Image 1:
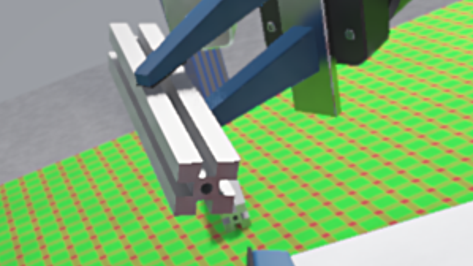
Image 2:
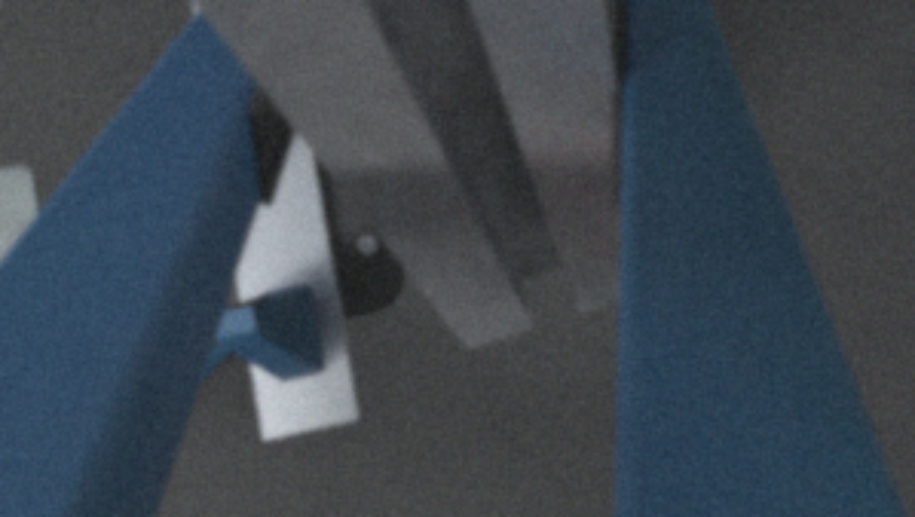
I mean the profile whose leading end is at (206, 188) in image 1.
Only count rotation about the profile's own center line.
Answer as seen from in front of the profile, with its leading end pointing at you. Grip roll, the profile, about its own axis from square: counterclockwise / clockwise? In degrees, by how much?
clockwise, 17 degrees
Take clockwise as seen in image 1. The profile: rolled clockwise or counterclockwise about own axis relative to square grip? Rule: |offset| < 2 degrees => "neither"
clockwise
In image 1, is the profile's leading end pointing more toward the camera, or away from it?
toward
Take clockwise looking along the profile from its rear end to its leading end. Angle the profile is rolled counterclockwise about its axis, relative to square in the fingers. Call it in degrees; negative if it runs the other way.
17
